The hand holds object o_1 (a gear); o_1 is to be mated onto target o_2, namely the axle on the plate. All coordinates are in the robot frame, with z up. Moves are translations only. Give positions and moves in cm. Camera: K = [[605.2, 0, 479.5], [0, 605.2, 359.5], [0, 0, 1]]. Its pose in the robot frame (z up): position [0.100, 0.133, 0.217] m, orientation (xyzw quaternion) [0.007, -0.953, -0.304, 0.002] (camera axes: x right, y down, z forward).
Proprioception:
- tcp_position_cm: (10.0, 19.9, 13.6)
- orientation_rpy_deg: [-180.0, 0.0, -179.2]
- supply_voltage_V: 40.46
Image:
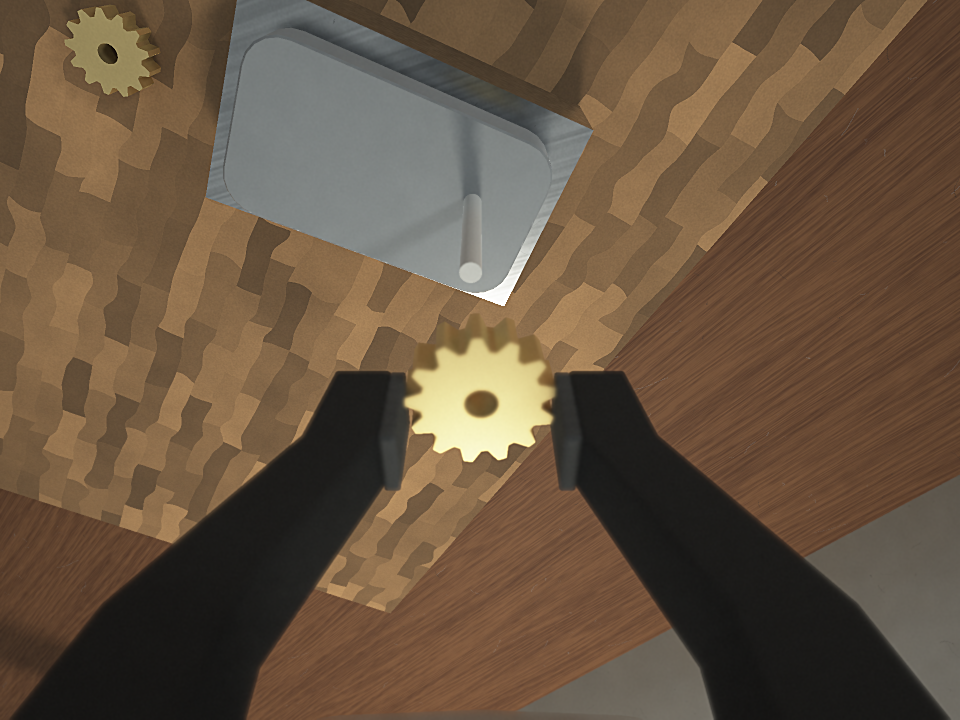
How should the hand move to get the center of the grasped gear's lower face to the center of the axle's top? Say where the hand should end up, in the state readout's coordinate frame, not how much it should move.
(10.2, 20.0, 9.4)
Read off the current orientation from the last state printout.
[-180.0, 0.0, -179.2]
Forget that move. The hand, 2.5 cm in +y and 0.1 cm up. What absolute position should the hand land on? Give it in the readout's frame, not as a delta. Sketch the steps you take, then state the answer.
Now at (10.0, 19.9, 13.6)
Move by (0.0, 2.5, 0.1)
x: 10.0 + 0.0 = 10.0
y: 19.9 + 2.5 = 22.4
z: 13.6 + 0.1 = 13.7
Answer: (10.0, 22.4, 13.7)
